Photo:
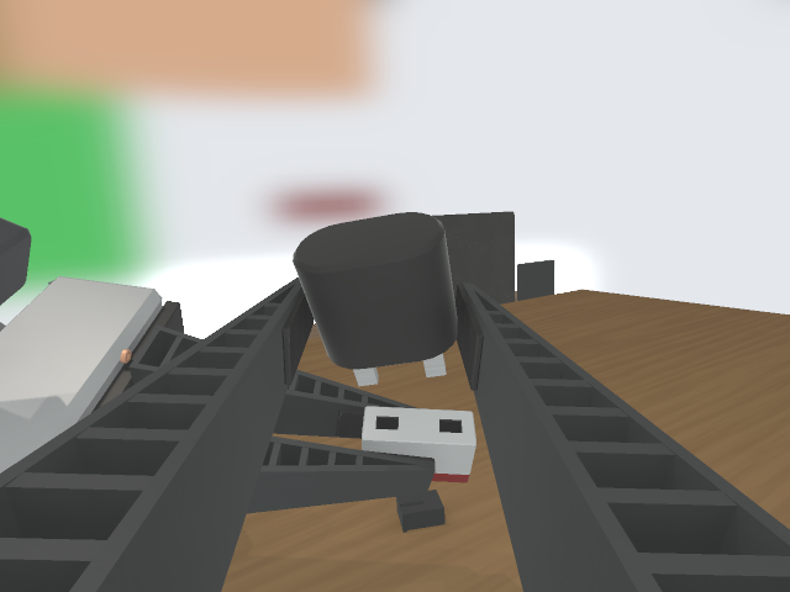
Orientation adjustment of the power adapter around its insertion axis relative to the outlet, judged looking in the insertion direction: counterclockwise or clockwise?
clockwise
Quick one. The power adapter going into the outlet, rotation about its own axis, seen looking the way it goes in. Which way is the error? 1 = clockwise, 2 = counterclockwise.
2
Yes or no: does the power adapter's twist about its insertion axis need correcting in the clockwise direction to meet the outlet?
Yes
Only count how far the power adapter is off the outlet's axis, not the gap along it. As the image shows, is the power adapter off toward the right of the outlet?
No
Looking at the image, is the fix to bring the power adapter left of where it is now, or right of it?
The fix is to bring it right.
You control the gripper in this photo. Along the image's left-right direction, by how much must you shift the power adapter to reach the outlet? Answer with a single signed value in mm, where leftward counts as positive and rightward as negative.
-6.7 mm
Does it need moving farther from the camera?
No.
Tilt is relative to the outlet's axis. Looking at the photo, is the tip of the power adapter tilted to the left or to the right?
To the right.
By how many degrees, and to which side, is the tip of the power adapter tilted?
12.4° to the right
